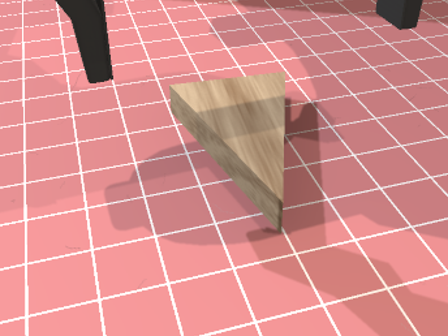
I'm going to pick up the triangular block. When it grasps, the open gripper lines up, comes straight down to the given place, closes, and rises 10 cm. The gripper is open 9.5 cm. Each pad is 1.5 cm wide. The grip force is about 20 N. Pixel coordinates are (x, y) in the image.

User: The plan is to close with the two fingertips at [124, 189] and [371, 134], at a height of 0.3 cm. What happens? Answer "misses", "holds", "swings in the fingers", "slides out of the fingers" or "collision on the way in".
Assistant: holds
